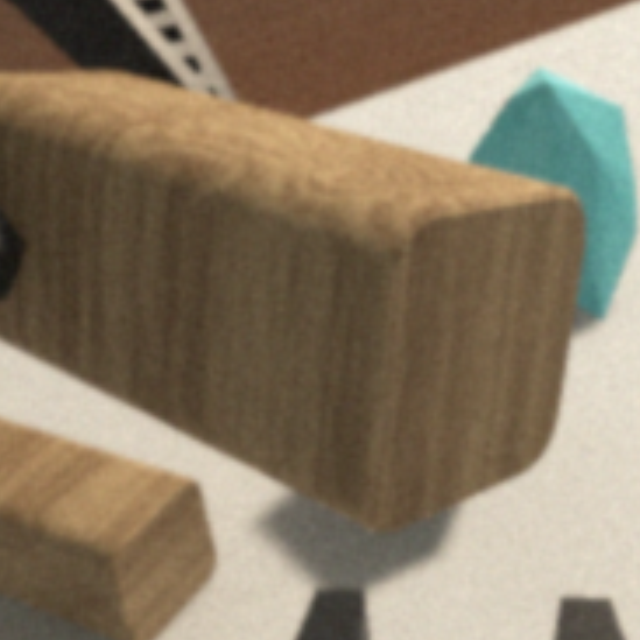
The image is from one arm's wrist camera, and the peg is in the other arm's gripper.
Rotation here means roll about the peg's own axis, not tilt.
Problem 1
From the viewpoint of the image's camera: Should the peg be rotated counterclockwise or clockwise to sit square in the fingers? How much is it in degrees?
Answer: counterclockwise, 12°
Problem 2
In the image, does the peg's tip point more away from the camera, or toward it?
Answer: toward
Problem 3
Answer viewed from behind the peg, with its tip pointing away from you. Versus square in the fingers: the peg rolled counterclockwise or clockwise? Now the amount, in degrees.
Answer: counterclockwise, 12°
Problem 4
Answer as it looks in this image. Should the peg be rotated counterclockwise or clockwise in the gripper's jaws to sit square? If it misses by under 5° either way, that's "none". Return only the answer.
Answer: counterclockwise
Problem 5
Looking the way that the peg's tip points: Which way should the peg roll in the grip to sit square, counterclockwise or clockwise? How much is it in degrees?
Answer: clockwise, 12°
